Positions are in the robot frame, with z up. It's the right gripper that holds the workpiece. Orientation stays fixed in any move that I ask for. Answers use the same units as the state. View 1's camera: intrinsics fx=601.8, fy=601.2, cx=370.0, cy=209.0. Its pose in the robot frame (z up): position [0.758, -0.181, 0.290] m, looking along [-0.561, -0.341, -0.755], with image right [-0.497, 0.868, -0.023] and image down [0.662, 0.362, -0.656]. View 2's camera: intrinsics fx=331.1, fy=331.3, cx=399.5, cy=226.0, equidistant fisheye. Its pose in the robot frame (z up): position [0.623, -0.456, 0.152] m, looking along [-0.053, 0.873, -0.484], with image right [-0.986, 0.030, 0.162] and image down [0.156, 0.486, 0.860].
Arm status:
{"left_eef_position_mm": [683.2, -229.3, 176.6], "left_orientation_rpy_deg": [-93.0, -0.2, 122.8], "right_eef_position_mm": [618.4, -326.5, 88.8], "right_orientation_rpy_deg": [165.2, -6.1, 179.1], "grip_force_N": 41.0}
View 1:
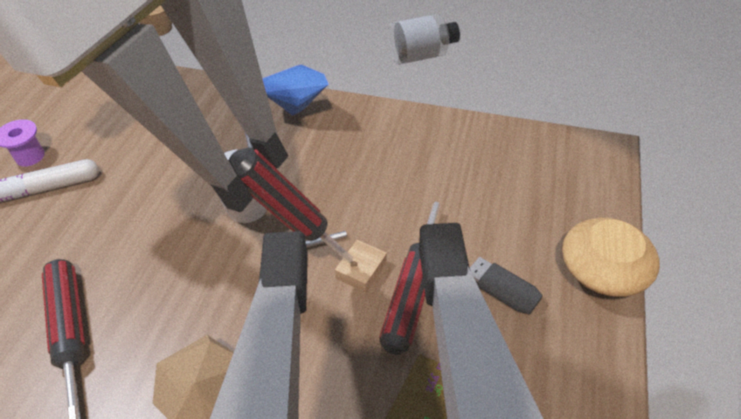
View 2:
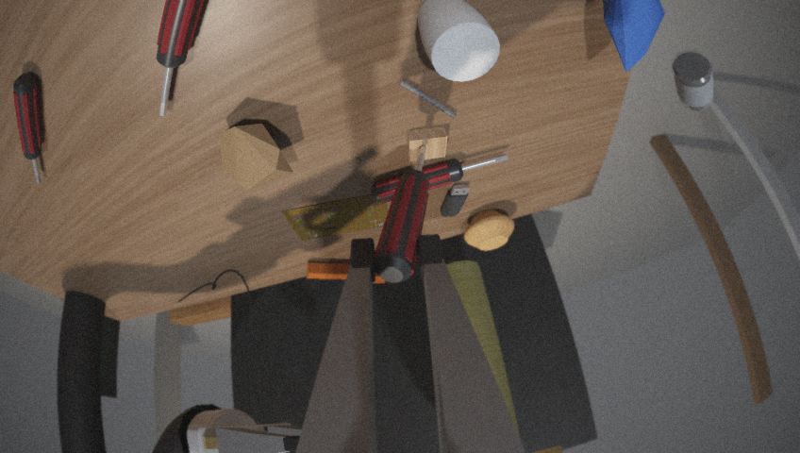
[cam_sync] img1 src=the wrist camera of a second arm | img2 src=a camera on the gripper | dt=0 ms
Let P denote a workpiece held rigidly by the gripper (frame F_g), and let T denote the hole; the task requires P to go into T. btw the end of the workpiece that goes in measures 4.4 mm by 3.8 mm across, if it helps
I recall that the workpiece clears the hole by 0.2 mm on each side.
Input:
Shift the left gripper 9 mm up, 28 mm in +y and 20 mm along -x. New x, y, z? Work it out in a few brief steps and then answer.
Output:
Now at [683.2, -229.3, 176.6]
Move by [-20.0, 28.0, 9.0]
x: 683.2 - 20.0 = 663.2
y: -229.3 + 28.0 = -201.3
z: 176.6 + 9.0 = 185.6
Answer: [663.2, -201.3, 185.6]
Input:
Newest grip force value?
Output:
41.0 N
